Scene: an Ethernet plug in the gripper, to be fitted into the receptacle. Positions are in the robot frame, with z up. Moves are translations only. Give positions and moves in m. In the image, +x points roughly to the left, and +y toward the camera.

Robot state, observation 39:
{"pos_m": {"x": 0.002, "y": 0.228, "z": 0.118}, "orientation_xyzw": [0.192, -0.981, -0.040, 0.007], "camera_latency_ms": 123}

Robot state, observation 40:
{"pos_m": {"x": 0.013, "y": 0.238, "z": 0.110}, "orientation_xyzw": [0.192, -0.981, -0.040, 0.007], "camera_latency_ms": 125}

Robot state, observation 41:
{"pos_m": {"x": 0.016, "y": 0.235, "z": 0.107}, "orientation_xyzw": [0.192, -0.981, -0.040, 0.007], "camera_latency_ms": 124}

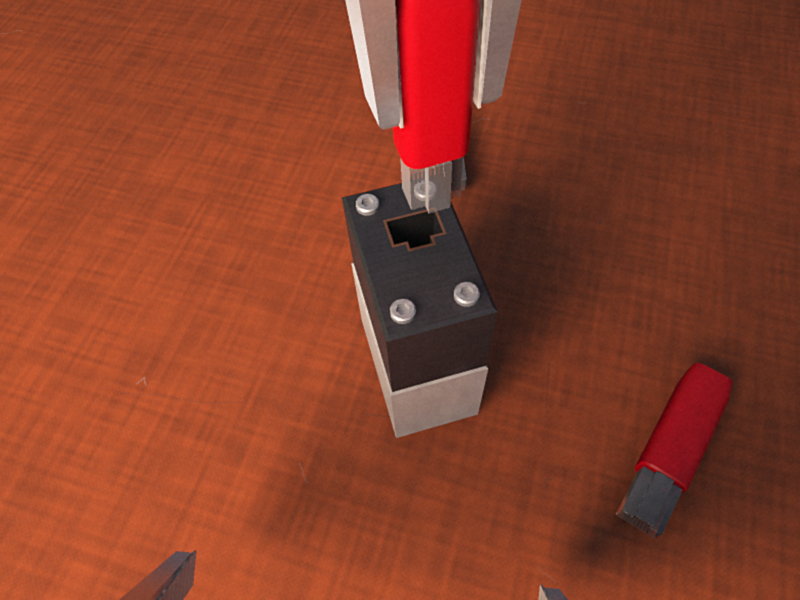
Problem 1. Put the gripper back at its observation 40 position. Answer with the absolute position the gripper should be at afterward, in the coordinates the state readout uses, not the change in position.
{"x": 0.013, "y": 0.238, "z": 0.110}

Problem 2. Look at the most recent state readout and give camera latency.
124 ms
